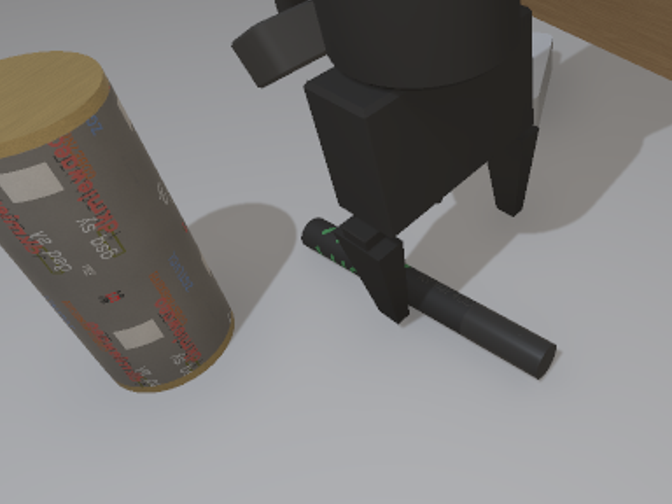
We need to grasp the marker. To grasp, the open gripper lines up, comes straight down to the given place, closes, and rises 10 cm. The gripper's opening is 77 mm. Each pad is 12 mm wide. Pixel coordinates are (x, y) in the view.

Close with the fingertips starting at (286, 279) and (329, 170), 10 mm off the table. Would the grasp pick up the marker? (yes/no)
no
